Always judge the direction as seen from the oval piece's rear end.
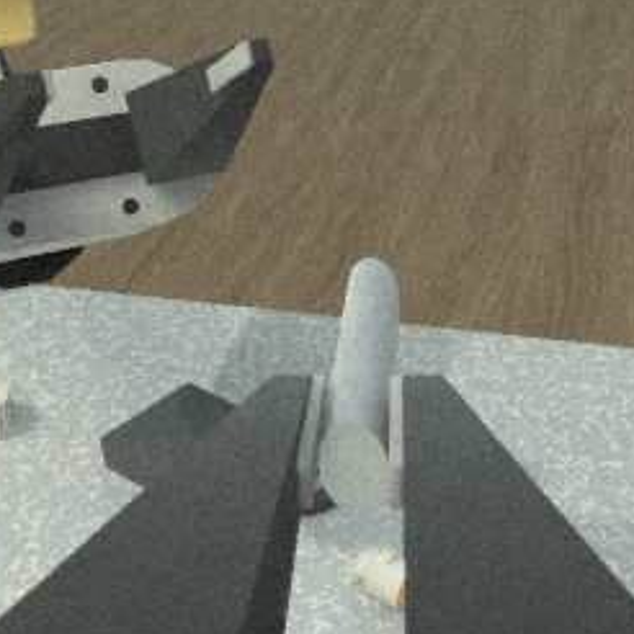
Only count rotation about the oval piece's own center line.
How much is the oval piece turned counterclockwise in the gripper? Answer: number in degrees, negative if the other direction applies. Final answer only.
9
